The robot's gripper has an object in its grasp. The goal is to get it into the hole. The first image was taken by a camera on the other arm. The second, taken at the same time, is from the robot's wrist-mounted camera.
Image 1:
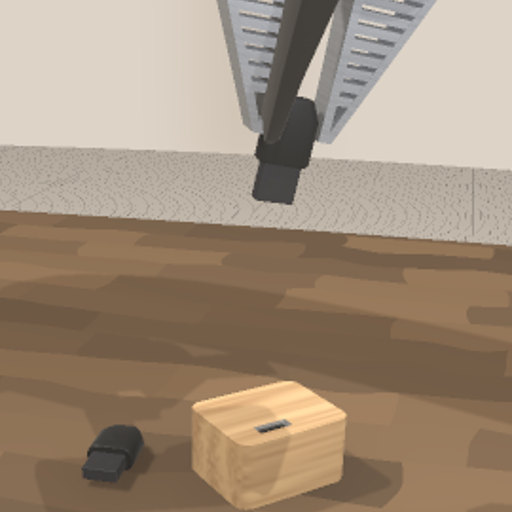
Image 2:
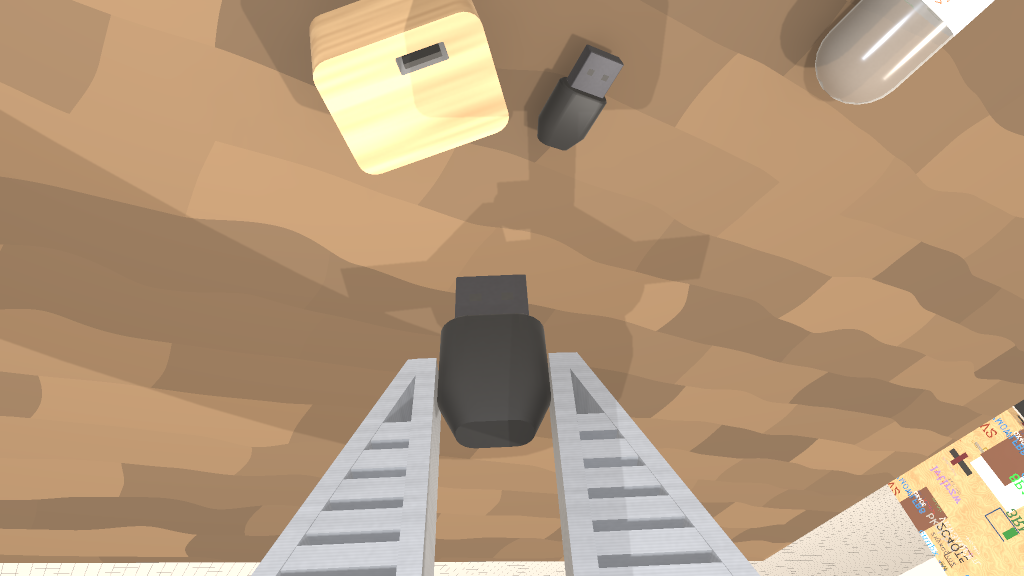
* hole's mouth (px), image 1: [273, 426]
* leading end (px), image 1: [271, 200]
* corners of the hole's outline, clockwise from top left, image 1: [252, 427], [284, 418], [293, 424], [260, 433]
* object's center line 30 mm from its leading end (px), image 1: [295, 103]
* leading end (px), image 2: [491, 284]
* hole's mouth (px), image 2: [422, 58]
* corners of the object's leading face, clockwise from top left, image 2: [456, 276], [525, 273], [525, 292], [457, 295]
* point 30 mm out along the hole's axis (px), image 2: [442, 129]
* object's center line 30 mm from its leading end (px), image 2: [494, 423]
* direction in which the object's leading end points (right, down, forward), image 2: [-0.04, -0.66, 0.75]
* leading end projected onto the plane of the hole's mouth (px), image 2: [427, 70]
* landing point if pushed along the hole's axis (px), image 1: [266, 422]
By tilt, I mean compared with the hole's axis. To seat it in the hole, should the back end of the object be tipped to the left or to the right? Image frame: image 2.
right
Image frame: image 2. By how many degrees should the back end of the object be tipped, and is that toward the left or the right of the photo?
10°, toward the right.
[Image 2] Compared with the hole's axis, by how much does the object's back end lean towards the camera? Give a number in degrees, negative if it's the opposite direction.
8
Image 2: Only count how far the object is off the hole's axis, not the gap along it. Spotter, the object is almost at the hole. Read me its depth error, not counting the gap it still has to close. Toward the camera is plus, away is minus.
-3.3 mm
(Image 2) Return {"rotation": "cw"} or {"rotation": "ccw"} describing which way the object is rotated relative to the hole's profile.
{"rotation": "cw"}
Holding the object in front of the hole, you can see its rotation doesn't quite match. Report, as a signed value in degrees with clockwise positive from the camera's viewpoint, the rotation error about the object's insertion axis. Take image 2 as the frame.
+14 degrees
